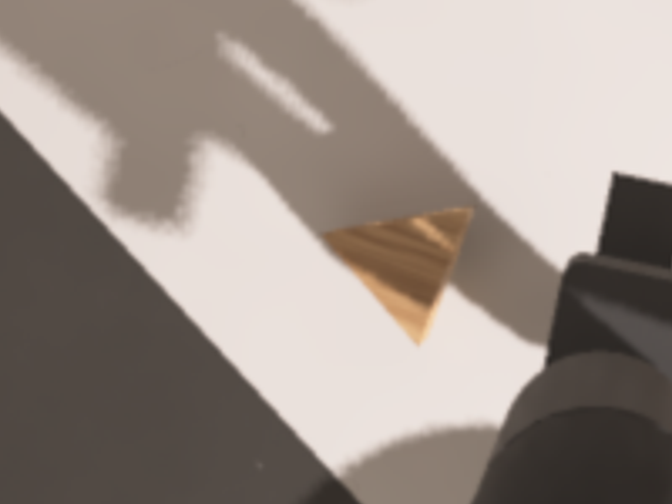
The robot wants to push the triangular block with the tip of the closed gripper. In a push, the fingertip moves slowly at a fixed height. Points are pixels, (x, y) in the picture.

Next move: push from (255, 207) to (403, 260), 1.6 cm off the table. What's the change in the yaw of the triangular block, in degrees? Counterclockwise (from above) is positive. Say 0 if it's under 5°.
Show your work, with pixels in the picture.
In the picture, it goes mostly right.
The center of mass is at (408, 260).
The push's line passes through the center of mass.
Pushing right, through the center of mass, slides it with almost no turn.
Answer: 0
